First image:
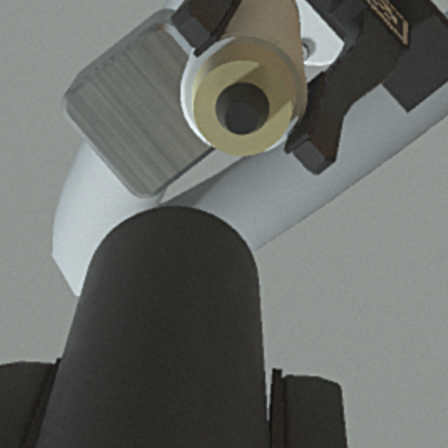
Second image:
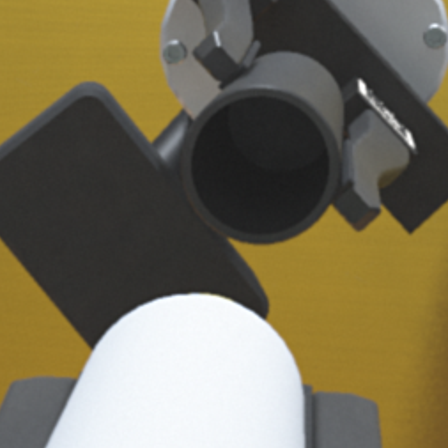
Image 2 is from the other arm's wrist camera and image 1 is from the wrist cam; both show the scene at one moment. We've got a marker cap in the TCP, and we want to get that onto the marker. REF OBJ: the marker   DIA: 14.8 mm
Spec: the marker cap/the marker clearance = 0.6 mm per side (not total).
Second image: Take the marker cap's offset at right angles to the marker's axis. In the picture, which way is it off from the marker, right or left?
right
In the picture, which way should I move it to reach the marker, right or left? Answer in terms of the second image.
left
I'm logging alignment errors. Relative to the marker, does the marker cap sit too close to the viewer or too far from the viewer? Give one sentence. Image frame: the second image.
It sits too close to the viewer.
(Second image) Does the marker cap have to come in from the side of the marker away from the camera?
No
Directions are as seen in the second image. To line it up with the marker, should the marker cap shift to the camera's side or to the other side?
the other side
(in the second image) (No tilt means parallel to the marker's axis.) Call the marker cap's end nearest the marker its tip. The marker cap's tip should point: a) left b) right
b
